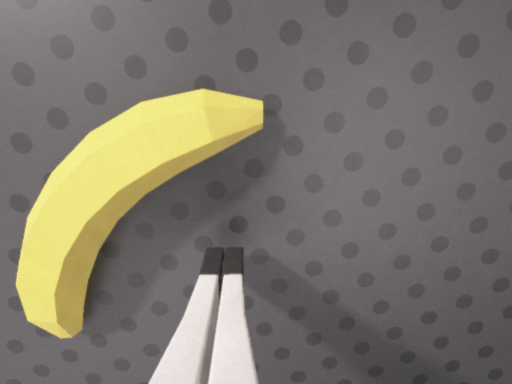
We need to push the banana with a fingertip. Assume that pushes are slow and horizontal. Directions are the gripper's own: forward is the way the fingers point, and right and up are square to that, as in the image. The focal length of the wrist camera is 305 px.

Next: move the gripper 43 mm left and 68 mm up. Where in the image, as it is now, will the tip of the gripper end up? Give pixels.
[99, 95]

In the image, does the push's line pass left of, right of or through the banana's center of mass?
Right of it

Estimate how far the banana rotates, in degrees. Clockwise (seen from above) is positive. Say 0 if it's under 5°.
-41
